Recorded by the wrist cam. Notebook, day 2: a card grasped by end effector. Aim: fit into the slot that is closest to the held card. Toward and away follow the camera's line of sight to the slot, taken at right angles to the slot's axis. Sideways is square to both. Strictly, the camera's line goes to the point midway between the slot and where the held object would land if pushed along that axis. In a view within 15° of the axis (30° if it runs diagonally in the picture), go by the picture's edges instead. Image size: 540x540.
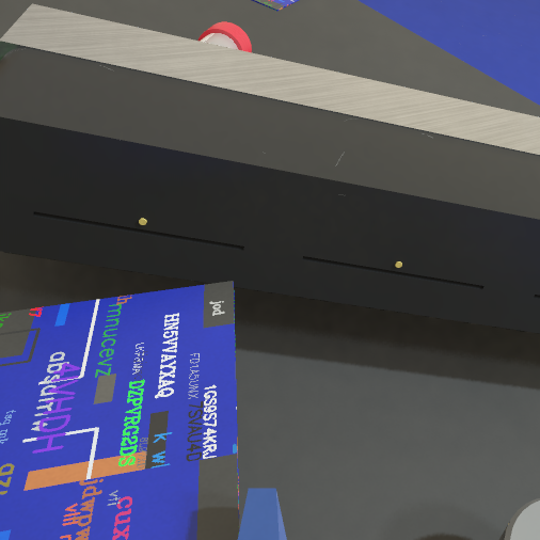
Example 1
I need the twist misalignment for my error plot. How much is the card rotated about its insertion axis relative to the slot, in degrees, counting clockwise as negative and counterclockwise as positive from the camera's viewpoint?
16°
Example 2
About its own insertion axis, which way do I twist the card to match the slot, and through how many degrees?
Clockwise, through 16 degrees.
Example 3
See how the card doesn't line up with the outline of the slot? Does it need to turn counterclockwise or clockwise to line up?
clockwise
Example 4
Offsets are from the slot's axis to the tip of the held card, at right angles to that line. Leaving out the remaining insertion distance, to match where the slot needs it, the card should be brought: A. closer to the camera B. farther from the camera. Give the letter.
B
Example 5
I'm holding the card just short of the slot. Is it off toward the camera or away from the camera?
It's off toward the camera.
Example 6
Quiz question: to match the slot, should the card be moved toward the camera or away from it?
Away from it
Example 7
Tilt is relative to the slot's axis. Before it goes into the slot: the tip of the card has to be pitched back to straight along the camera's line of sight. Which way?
Toward the lens
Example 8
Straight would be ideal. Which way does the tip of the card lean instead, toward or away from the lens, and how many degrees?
Away from the lens, 6°
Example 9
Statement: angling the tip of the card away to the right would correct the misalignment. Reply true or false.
true
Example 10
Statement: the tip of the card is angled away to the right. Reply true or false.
false
